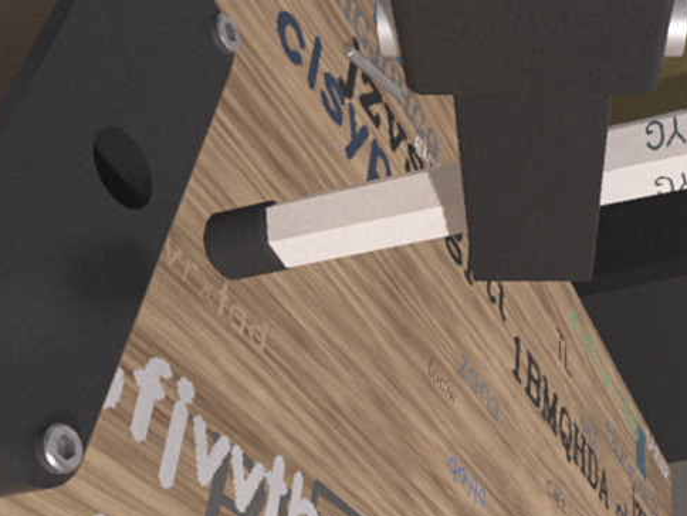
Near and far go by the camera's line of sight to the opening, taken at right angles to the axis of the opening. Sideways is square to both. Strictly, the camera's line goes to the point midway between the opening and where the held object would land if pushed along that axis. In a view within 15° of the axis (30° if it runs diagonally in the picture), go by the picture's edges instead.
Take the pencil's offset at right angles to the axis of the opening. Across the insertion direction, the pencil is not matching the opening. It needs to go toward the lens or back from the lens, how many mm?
Toward the lens, 4.7 mm.

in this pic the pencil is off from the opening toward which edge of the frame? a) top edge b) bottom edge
b

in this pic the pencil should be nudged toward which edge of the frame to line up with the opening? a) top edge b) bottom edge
a

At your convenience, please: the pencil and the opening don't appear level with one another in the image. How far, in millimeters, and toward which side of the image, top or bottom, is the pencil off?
Toward the bottom, 13.8 mm

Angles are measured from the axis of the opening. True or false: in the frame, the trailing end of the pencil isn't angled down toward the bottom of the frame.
False

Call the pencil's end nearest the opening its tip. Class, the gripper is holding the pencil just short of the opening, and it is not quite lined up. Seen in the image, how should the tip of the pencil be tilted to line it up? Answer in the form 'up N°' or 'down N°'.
down 2°
